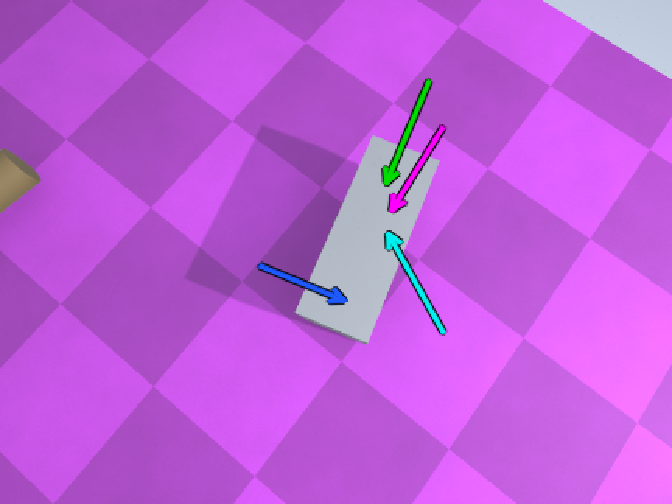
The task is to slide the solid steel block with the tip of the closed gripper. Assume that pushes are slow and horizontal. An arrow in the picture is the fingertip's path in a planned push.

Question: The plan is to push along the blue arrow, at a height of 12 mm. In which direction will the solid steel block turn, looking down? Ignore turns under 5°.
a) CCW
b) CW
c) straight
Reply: a
